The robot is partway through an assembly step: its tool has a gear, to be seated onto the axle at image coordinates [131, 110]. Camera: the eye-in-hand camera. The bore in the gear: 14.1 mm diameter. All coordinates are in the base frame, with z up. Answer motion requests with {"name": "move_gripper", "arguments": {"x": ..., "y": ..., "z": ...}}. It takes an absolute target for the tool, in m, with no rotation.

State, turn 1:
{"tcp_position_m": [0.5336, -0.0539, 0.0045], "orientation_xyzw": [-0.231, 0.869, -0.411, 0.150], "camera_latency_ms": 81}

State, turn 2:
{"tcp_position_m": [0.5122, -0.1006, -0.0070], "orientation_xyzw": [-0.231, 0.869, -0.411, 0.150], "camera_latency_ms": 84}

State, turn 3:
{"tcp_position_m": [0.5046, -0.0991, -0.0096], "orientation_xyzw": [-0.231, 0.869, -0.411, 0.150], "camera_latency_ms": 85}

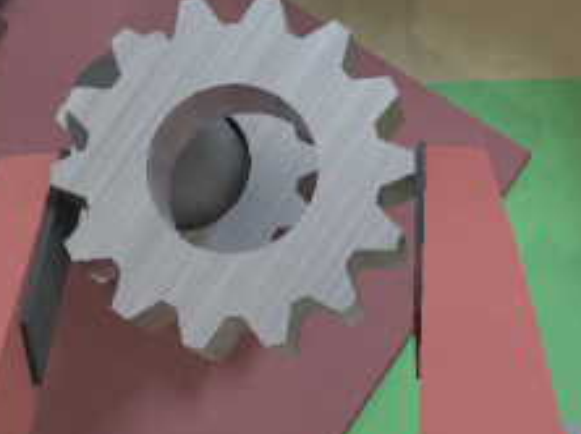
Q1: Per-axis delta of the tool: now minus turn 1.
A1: [-0.0290, -0.0452, -0.0141]
